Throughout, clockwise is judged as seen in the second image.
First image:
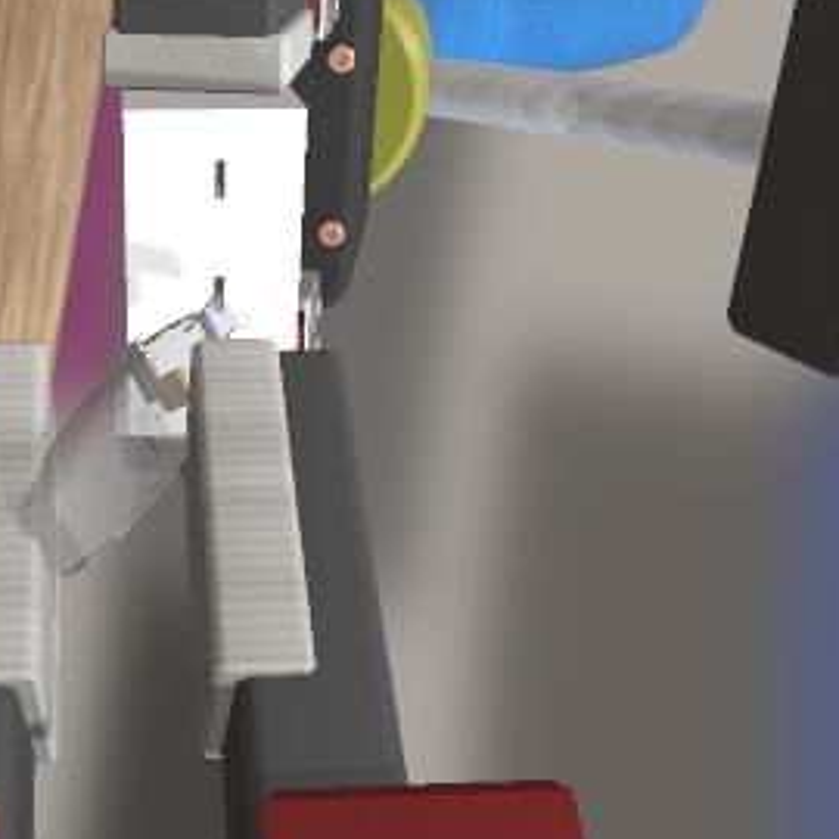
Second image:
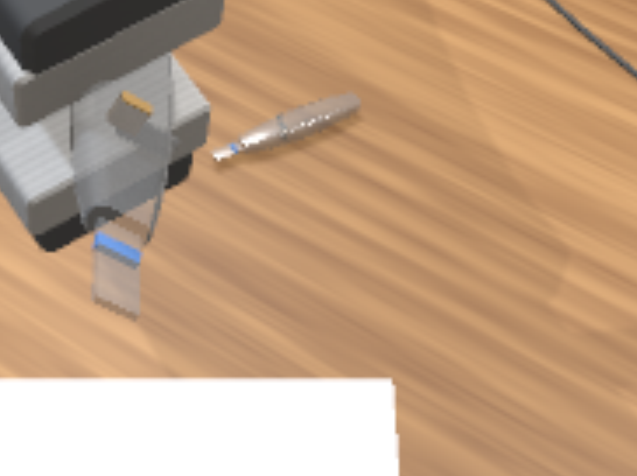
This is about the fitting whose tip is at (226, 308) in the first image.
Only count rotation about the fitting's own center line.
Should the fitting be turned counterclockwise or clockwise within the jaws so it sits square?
Counterclockwise
